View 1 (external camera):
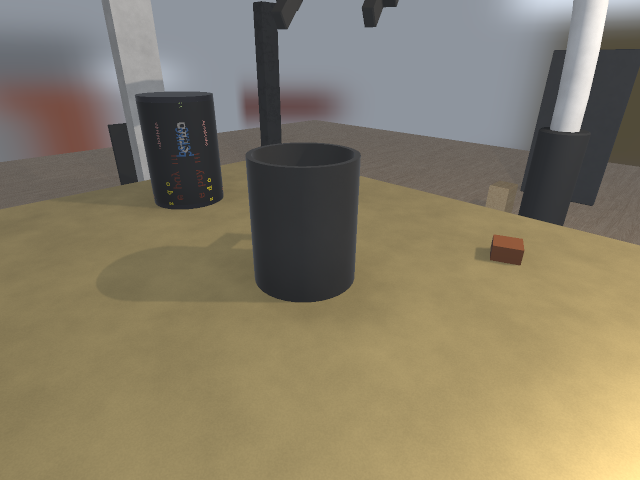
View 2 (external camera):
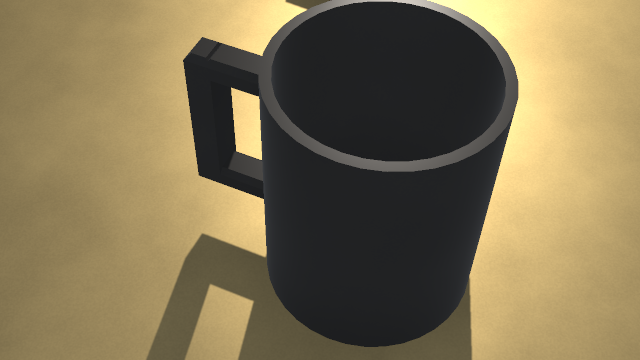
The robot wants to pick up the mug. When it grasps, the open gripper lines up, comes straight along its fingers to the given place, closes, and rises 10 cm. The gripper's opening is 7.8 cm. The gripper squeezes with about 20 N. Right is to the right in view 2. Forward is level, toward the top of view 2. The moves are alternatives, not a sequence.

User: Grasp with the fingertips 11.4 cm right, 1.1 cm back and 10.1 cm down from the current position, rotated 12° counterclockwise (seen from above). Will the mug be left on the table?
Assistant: No.

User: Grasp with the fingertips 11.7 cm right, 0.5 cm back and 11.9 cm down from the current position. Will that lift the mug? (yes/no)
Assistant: yes

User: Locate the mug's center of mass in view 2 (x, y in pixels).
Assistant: [357, 182]

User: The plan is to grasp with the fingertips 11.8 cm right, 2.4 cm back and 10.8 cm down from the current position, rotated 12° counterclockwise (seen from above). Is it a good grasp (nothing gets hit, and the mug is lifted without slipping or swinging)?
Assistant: Yes

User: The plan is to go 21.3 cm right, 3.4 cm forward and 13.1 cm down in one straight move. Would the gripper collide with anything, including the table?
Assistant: Yes

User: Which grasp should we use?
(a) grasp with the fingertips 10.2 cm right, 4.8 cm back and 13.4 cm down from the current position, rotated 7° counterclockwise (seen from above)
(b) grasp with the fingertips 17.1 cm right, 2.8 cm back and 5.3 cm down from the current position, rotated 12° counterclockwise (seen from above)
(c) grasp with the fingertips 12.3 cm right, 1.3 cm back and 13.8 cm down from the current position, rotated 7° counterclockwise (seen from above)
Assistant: (c)

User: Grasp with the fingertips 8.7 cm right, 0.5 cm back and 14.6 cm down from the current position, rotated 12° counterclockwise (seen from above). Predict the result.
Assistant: The fingers miss it, and close on air.

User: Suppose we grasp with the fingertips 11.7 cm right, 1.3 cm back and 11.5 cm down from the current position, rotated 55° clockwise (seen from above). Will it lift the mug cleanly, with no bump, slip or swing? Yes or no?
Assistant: No
